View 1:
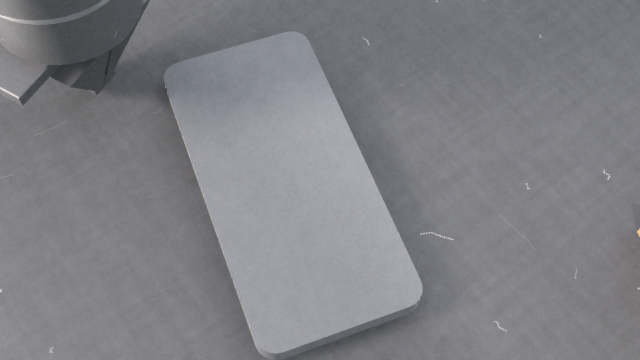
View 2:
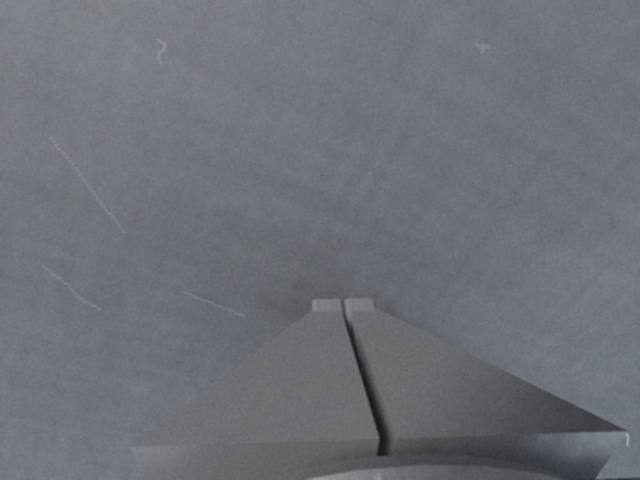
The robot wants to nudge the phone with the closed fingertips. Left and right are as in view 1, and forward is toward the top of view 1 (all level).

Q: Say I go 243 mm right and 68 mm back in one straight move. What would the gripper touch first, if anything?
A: The phone
